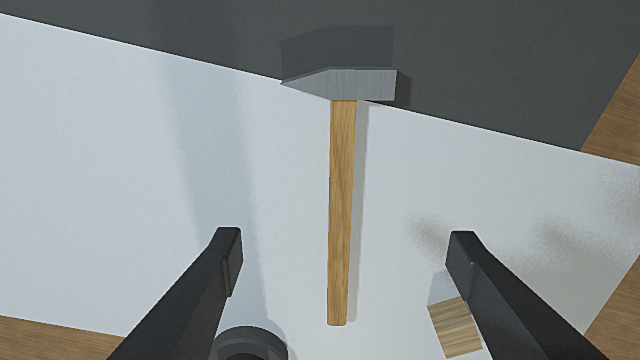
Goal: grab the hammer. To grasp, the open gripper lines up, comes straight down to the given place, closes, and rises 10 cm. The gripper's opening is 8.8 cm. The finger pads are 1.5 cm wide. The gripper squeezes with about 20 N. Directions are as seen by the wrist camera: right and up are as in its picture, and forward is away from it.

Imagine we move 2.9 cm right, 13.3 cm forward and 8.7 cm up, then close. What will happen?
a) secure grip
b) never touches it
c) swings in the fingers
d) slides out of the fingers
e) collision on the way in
a

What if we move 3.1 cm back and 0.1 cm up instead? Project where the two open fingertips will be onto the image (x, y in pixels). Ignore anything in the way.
[221, 259] and [478, 263]

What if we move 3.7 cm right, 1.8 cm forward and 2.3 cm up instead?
[327, 190] and [511, 193]
